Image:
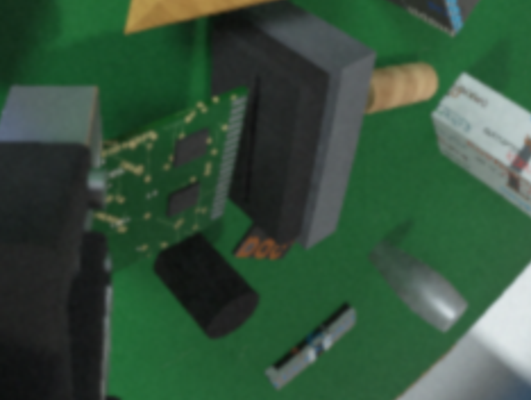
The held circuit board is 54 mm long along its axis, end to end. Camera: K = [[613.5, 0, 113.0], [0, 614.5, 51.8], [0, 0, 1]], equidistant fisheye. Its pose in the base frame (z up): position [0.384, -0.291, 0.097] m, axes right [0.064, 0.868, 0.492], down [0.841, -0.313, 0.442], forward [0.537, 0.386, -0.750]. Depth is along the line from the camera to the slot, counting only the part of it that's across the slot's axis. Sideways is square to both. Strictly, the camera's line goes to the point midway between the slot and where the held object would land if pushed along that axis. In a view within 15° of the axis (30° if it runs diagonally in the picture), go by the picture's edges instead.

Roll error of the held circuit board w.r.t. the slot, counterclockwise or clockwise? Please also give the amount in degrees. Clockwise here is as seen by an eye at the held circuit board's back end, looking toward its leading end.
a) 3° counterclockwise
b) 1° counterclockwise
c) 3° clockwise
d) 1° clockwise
c
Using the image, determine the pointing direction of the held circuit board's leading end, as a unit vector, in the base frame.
[0.07, 1.00, -0.04]
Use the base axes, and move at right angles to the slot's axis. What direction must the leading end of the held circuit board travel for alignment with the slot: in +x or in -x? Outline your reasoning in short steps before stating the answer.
Move down in the image ≈ -1.0 mm, along [0.64, 0.00, 0.77]
Move away from the camera ≈ 7.2 mm, along [0.77, 0.00, -0.64]
x: -1.0 × 0.64 + 7.2 × 0.77 = 4.9 mm
Answer: +x
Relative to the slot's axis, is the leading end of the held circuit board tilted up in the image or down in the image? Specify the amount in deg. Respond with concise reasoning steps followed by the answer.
Leading end at [232, 157]
30 mm back along its center line: [111, 214]
If it were straight, that would be at [107, 217]
The difference has a component of 1.8 px up in the image
At about 5.27 px/mm, that's 1.8 / 5.27 = 0.3 mm
Its back end leans asin(0.3 / 30) = 1° that way, so its leading end points down in the image
Answer: 1° down
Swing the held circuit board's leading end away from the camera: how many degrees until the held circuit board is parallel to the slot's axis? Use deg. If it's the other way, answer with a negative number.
-5
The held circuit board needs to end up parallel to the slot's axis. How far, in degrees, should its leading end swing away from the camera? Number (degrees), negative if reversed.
-5
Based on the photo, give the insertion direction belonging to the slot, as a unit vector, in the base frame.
[0.00, 1.00, 0.00]
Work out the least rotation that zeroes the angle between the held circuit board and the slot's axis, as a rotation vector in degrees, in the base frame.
[3, 0, 4]
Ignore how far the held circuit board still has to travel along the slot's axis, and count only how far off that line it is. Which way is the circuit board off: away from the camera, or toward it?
toward
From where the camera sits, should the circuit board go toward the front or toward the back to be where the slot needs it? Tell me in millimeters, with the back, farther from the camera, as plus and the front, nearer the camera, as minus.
+7.2 mm
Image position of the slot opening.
[250, 144]
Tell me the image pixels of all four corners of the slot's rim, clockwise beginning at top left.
[253, 74], [259, 79], [247, 202], [242, 198]
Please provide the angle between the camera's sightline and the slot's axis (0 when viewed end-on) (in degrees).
59
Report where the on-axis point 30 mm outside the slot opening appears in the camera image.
[138, 198]
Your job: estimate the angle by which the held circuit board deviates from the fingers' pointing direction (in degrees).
55
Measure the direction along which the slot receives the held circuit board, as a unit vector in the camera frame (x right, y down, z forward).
[0.87, -0.31, 0.39]
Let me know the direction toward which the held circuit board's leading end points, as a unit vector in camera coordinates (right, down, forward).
[0.85, -0.27, 0.46]
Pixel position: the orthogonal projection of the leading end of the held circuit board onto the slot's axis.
[216, 160]
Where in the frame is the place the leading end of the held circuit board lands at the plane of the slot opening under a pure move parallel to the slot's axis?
[267, 140]
